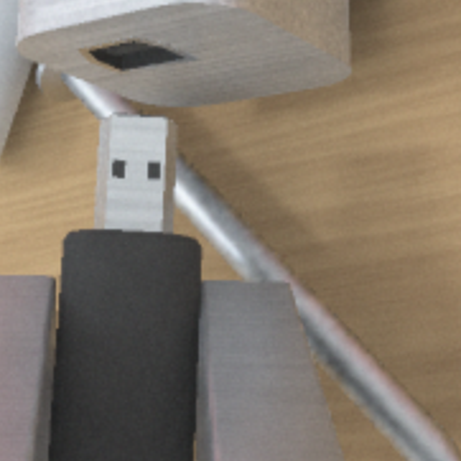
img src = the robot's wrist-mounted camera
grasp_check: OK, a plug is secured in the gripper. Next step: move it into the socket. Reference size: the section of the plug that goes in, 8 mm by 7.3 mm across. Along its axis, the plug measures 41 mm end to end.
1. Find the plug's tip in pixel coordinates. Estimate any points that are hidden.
(139, 122)
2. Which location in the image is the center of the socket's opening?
(132, 55)
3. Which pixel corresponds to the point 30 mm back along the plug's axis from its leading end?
(122, 425)
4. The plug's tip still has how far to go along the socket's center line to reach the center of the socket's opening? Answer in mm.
5.9 mm
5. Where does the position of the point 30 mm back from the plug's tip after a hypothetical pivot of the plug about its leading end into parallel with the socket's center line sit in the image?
(132, 426)
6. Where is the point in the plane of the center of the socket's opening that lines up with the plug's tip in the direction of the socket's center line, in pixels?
(140, 67)
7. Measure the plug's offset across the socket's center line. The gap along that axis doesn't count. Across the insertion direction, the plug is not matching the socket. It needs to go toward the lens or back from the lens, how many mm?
Toward the lens, 4.3 mm.
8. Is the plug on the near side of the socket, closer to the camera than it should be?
No
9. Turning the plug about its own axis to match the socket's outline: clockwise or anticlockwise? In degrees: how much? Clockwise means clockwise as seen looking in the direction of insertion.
Anticlockwise, 37 degrees
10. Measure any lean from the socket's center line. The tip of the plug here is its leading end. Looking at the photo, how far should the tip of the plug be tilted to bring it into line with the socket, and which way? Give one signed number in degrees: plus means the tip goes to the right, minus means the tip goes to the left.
-2°
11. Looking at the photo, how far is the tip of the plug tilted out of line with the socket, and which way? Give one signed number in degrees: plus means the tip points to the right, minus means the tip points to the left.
2°
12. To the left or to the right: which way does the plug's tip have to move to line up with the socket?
Left
